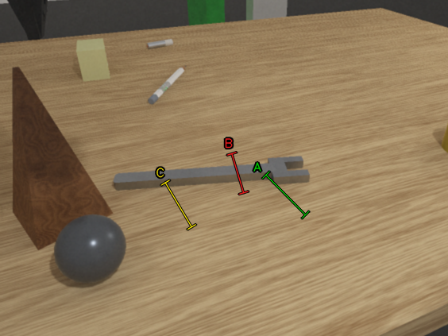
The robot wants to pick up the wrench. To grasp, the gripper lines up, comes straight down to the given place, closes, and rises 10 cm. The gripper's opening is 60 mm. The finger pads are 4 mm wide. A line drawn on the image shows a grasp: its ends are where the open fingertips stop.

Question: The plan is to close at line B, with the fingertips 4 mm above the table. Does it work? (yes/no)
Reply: yes
